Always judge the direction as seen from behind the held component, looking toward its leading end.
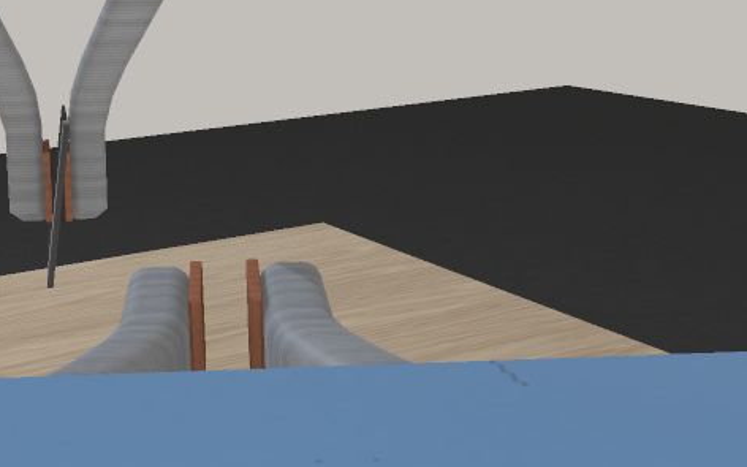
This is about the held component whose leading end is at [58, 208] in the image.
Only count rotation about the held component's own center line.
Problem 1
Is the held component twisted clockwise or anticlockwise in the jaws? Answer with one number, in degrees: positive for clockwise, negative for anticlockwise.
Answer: -8.3

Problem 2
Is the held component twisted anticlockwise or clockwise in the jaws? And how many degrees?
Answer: 8.3° anticlockwise
